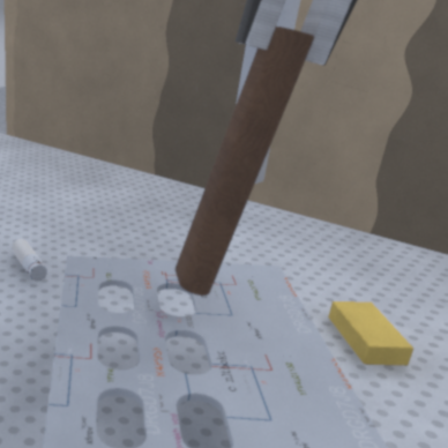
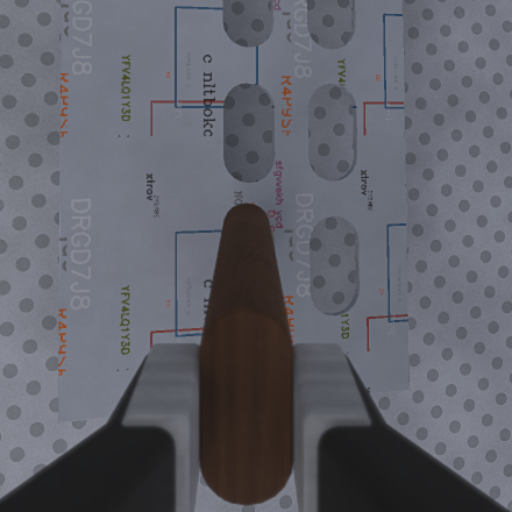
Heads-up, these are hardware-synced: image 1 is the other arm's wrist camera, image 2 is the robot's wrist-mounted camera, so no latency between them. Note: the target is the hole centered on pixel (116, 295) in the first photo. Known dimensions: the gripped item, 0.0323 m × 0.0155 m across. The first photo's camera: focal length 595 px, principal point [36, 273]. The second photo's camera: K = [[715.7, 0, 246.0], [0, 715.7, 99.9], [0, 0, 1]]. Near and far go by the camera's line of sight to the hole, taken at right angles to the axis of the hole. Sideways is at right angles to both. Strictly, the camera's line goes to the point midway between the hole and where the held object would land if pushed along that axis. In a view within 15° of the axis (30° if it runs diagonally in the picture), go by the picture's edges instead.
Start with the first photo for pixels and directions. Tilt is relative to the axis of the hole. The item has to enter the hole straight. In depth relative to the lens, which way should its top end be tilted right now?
Toward the lens
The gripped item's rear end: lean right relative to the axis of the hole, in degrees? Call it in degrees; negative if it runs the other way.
12
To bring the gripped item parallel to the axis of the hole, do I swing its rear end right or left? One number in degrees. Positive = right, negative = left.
-12
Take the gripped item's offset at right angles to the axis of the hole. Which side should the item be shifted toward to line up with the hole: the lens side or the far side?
the far side
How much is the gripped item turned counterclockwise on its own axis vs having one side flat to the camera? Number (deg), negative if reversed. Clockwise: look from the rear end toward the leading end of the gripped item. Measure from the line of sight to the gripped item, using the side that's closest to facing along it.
16
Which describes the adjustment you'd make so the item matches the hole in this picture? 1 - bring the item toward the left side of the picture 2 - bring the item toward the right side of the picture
1
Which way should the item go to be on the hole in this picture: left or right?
left
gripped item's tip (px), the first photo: [191, 281]
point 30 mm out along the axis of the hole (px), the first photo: [120, 243]
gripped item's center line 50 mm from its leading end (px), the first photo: [228, 187]
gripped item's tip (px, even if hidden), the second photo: [246, 251]
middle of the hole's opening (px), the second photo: [334, 265]
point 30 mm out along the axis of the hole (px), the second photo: [366, 281]
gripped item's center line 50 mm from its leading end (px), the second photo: [246, 292]
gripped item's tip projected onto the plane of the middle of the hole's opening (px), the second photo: [236, 245]
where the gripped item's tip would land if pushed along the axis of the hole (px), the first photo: [187, 307]
